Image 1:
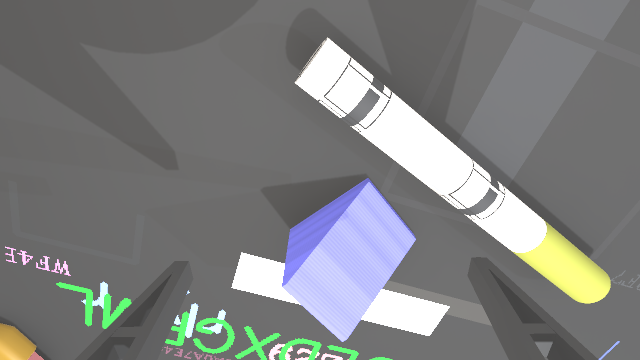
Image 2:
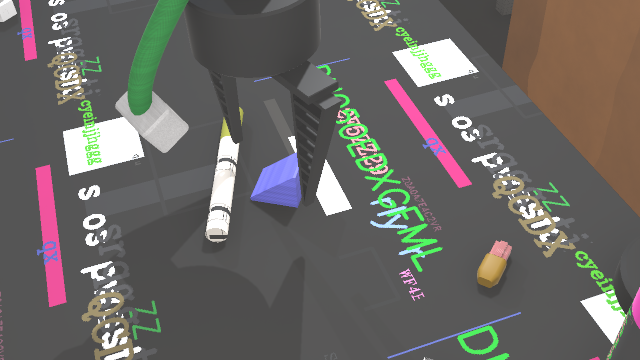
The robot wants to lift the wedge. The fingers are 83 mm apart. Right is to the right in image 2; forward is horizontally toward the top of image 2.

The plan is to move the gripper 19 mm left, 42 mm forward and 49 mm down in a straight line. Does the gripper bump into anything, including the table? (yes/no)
yes
